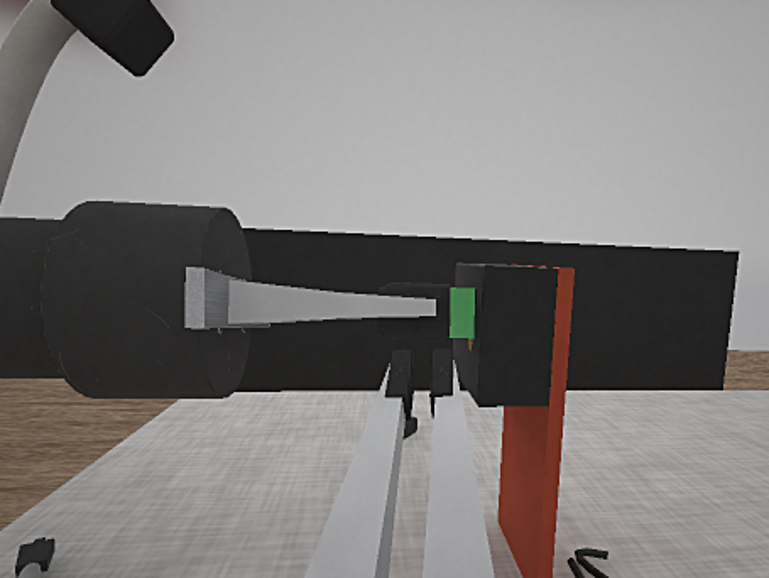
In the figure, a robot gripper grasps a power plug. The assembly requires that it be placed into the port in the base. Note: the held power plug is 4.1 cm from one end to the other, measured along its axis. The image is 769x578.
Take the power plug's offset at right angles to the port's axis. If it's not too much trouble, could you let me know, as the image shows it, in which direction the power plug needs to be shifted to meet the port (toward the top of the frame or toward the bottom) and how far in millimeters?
Toward the bottom of the frame, 6 mm
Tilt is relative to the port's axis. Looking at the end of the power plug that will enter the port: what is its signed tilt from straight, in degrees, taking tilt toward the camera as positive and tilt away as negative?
4°
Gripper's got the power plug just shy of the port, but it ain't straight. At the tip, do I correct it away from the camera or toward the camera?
Away
